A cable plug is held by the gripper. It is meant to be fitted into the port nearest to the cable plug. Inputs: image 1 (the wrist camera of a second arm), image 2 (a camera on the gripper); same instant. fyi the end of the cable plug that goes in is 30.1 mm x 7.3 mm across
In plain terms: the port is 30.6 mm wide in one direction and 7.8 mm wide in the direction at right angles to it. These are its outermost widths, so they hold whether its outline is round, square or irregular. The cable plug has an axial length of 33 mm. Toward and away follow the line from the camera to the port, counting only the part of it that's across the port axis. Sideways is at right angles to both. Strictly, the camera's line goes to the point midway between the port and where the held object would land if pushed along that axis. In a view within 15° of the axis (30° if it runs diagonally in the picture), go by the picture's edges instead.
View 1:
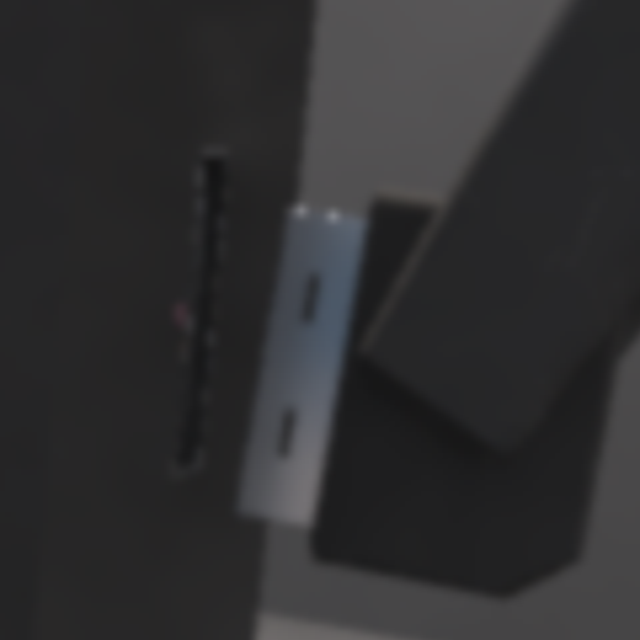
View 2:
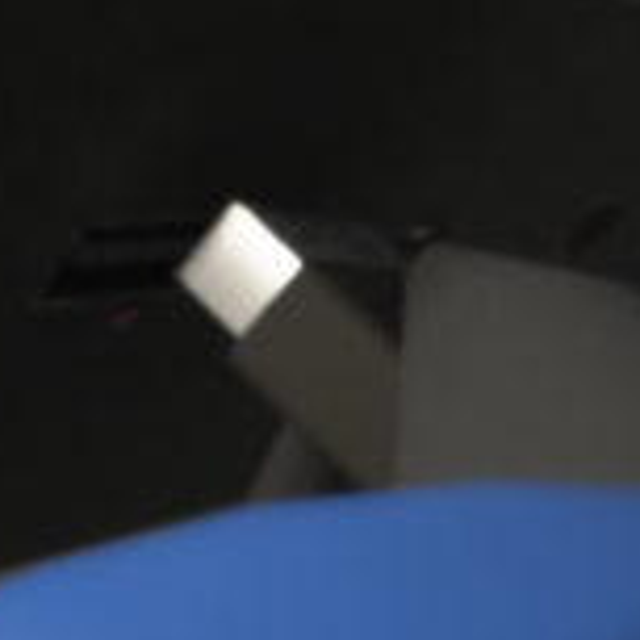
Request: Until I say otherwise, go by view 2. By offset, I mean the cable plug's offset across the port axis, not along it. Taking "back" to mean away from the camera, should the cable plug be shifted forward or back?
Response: forward
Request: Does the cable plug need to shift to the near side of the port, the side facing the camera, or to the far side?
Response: near
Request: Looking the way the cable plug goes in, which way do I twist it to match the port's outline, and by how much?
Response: Counterclockwise, 8°
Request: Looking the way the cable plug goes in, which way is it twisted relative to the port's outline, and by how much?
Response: Clockwise, 8°
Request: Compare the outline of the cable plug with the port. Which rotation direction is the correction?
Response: Counterclockwise
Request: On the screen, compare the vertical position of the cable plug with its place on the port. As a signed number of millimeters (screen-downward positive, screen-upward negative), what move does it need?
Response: +7.1 mm
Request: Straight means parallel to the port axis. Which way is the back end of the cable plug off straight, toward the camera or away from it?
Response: Away from the camera, by 2°.
